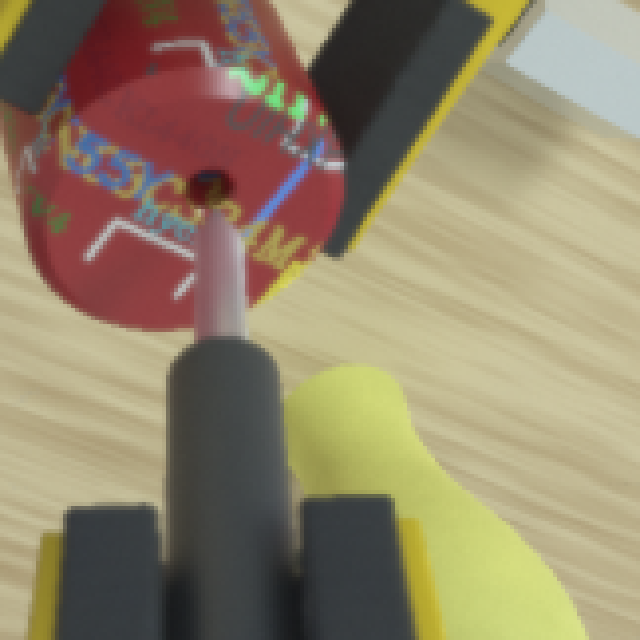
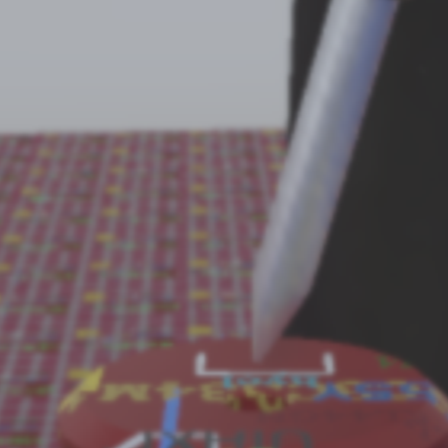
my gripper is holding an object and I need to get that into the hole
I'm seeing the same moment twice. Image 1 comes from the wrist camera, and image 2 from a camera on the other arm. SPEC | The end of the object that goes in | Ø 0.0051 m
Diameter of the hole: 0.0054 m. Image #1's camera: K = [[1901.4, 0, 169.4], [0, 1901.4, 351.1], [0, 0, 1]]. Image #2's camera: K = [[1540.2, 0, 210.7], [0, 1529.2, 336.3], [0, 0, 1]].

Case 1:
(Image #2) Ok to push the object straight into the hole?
No. Swing the object's back end 16° left and 3° away from the camera, pivoting on its tip. Then slide it straight in.

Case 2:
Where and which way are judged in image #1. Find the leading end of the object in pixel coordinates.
(215, 211)

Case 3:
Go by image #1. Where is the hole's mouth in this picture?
(208, 192)

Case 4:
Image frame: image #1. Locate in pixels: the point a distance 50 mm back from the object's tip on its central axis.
(227, 478)

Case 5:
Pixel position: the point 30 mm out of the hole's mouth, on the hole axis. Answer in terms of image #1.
(275, 379)

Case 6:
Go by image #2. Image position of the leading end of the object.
(257, 361)

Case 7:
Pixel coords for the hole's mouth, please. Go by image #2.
(257, 399)

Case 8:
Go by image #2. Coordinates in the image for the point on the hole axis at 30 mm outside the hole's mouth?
(254, 55)

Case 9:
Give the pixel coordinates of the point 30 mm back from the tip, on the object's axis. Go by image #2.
(357, 26)

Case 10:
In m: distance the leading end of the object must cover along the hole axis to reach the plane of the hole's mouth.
0.0036 m

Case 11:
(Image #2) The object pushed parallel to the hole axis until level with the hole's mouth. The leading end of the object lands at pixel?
(258, 400)

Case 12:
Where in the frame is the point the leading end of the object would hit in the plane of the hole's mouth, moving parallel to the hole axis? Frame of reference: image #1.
(208, 191)
